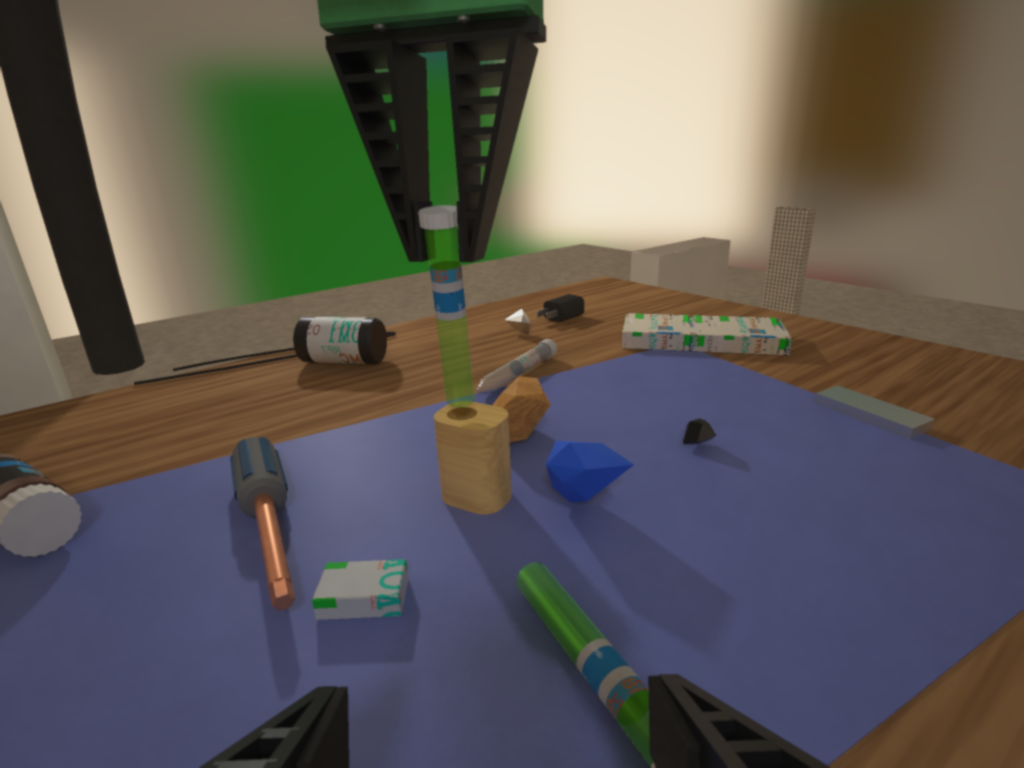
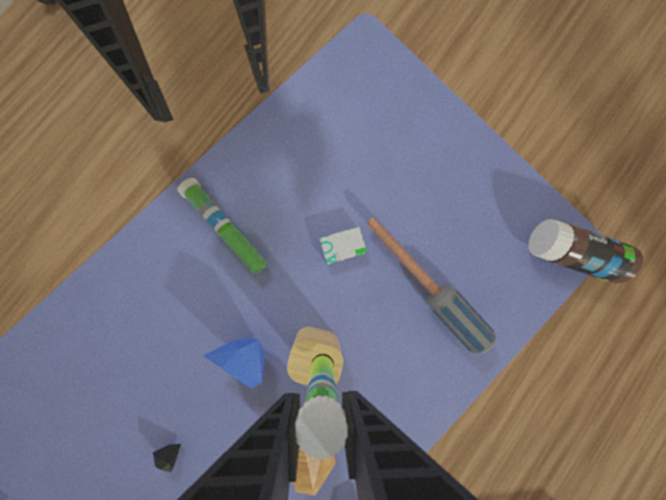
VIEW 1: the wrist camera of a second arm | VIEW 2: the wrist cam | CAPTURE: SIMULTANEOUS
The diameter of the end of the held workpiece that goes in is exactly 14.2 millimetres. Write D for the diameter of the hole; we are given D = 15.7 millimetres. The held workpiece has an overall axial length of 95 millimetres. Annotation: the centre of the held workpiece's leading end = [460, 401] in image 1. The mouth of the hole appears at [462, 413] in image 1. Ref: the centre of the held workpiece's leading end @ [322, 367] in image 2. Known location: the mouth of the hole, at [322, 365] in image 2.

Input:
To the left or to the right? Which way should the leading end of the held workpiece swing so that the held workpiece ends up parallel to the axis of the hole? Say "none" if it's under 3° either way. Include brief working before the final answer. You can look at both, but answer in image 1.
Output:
Leading end at [460, 401]
50 mm back along its center line: [450, 308]
If it were straight, that would be at [453, 305]
The difference has a component of 3.1 px to the left
At about 2.13 px/mm, that's 3.1 / 2.13 = 1.5 mm
Its tail end leans asin(1.5 / 50) = 2° that way, so its leading end points to the right
So: none
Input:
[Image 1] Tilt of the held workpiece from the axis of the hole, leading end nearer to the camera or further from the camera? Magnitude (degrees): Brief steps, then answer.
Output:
Leading end at [460, 401]
50 mm back along its center line: [450, 308]
If it were straight, that would be at [453, 305]
The difference has a component of 2.7 px nearer to the camera
At about 0.55 px/mm, that's 2.7 / 0.55 = 4.9 mm
Its tail end leans asin(4.9 / 50) = 6° that way, so its leading end points further from the camera
So: further, 6°
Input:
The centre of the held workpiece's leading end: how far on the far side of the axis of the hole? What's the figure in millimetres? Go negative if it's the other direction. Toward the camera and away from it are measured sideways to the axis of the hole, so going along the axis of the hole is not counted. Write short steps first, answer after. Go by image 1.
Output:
Image 1: leading end at [460, 401], hole at [462, 413]
Image 2: leading end at [322, 367], hole at [322, 365]
Let g be the gap along the axis, d the offset away from image 1's camera, and s the offset to the right in image 1
s ≈ -0.2 mm
In image 1 it looks 6.4 mm out along the axis: 0.9 g + 0.43 d = 6.4
In image 2 it looks 1.1 mm out along the axis: 0.3 g + 0.89 d + 0.33 s = 1.1
Solving: g = 7.7 mm, d = -1.3 mm
So: -1.3
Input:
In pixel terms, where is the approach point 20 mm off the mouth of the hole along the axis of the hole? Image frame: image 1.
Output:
[459, 377]
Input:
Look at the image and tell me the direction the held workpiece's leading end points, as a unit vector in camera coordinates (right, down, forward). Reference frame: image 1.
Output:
[0.05, 0.87, 0.49]
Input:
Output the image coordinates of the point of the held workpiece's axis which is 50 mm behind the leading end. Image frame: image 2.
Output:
[322, 389]
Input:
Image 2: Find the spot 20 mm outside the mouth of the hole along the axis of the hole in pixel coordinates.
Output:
[323, 375]
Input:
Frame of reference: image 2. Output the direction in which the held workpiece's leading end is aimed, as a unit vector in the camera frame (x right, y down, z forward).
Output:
[-0.01, 0.19, 0.98]
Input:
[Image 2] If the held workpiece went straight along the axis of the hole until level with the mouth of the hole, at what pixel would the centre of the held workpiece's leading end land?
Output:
[322, 363]
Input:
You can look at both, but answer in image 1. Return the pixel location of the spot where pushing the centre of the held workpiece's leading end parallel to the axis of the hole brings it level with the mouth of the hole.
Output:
[461, 414]
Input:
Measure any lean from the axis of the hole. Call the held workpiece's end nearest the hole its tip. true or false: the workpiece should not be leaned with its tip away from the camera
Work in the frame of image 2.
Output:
true
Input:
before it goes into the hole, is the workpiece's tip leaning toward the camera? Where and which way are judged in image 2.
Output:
no
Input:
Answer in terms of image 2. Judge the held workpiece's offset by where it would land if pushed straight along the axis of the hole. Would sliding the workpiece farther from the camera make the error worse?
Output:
No
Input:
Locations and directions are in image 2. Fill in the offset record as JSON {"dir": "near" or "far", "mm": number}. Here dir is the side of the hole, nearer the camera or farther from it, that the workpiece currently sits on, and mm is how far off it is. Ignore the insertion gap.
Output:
{"dir": "near", "mm": 1.3}
